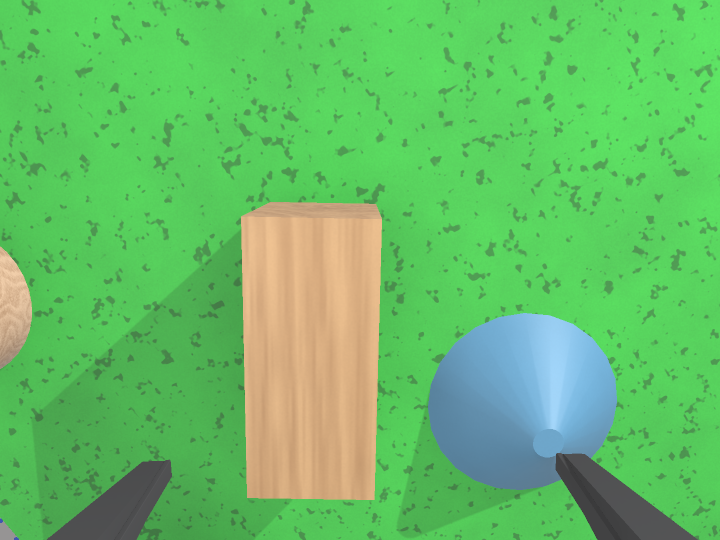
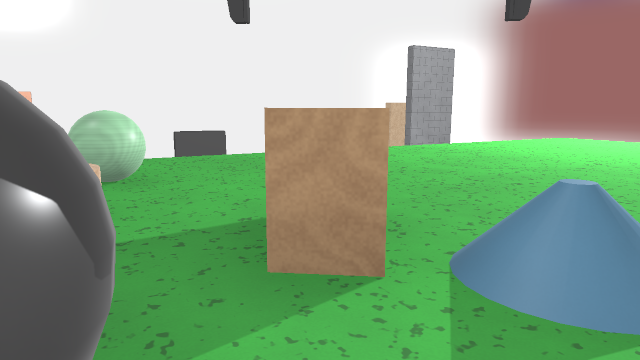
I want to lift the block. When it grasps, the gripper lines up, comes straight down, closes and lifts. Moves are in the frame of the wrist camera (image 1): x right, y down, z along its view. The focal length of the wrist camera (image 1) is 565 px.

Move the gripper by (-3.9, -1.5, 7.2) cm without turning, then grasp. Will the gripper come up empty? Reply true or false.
false

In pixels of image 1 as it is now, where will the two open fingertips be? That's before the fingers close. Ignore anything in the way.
(133, 365) and (391, 360)

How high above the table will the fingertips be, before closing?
1.9 cm

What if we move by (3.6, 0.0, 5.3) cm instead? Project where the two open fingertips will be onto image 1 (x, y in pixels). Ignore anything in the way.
(320, 415) and (603, 410)

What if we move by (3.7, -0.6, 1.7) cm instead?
(318, 425) and (661, 419)

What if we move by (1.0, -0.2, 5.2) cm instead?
(248, 409) and (532, 404)

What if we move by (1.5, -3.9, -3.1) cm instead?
(193, 331) and (679, 322)

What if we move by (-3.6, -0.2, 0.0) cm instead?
(36, 459) and (419, 452)

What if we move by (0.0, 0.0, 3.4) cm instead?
(206, 431) and (519, 425)

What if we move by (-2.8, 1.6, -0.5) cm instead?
(52, 536) and (450, 529)
